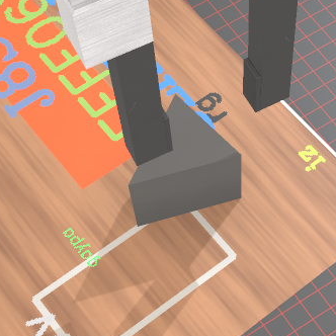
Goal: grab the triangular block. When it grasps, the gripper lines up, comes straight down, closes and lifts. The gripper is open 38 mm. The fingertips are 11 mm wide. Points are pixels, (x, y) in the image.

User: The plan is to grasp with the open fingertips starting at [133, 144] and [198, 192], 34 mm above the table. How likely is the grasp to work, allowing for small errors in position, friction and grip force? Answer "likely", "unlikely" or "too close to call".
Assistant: likely
